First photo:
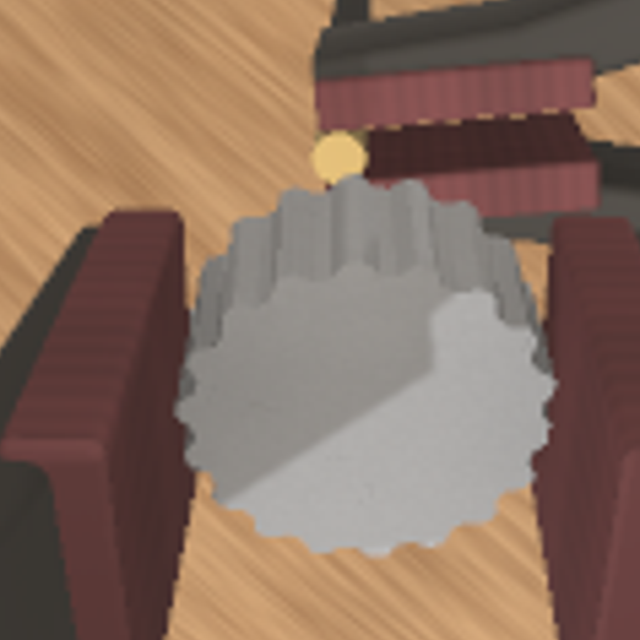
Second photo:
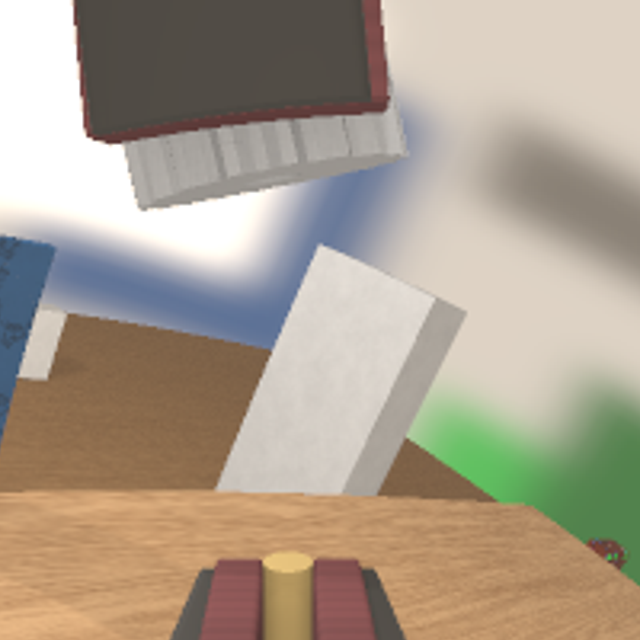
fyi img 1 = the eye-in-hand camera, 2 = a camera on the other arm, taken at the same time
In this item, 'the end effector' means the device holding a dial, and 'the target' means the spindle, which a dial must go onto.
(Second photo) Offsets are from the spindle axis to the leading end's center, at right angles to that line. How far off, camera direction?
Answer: 3.2 mm too close to the camera.

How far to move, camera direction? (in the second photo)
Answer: 3.2 mm away from the camera.

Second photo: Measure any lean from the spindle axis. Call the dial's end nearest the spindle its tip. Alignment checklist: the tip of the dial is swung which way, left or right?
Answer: right

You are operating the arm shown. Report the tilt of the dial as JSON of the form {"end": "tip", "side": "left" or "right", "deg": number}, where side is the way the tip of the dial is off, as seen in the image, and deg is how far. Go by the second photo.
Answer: {"end": "tip", "side": "right", "deg": 12}

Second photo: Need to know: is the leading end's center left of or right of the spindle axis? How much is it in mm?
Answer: Left, 1.7 mm

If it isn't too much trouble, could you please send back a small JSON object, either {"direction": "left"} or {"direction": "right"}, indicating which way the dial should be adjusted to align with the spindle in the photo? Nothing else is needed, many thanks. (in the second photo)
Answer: {"direction": "right"}
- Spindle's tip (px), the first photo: (338, 158)
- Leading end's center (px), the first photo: (363, 326)
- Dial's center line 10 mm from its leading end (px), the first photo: (366, 396)
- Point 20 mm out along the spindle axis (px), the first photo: (334, 208)
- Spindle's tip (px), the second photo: (287, 561)
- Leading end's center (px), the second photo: (272, 179)
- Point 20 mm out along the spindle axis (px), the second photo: (287, 417)
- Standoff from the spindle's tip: 49.5 mm
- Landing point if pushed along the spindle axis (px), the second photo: (274, 572)
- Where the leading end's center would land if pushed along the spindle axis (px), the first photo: (366, 169)

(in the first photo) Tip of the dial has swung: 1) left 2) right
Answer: 1

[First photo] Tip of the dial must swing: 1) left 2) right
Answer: 2
